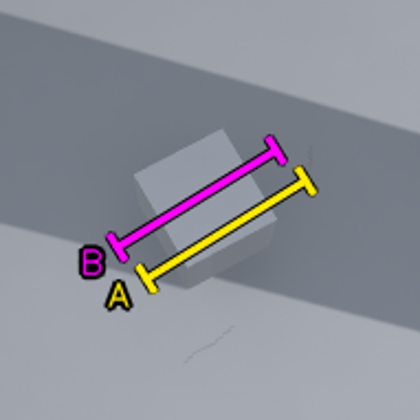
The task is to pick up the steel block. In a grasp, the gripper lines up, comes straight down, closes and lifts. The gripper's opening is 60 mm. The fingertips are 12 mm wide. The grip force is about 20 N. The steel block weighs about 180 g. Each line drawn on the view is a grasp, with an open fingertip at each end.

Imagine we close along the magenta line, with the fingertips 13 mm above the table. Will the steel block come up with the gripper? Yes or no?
Yes
